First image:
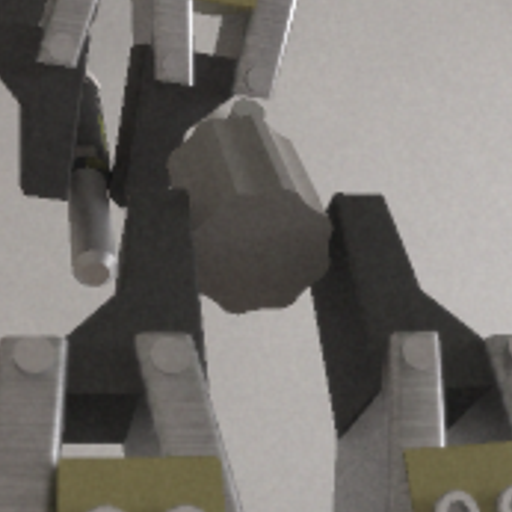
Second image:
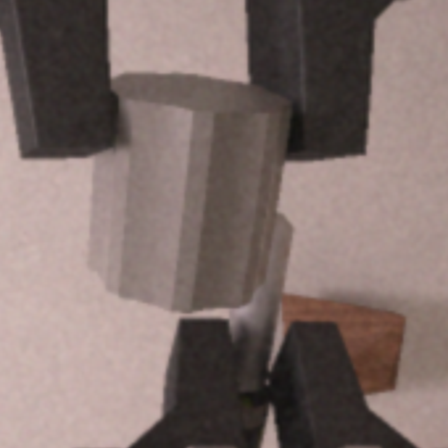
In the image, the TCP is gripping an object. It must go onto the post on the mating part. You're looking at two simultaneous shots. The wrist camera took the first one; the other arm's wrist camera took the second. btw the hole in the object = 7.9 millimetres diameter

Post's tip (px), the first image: (95, 274)
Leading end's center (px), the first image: (231, 173)
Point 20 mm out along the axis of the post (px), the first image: (104, 357)
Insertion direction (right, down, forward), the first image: [0.00, -0.56, 0.83]
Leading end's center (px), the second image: (176, 273)
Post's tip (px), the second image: (269, 214)
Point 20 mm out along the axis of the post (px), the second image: (286, 78)
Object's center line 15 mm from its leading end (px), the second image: (190, 147)
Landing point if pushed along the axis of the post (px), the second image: (176, 275)
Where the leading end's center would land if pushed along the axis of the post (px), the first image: (231, 172)
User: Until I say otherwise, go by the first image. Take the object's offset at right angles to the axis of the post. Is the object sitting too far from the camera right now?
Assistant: No
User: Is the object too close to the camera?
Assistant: Yes.
